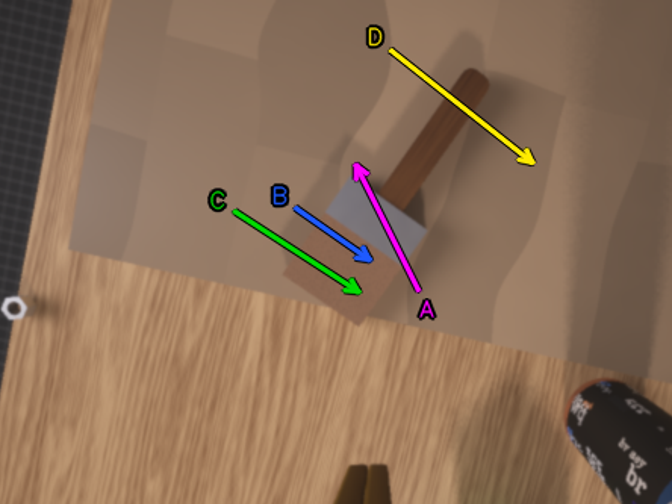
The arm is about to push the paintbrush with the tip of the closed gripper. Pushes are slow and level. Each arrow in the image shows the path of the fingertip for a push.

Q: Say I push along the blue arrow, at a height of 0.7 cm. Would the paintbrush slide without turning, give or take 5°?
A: No
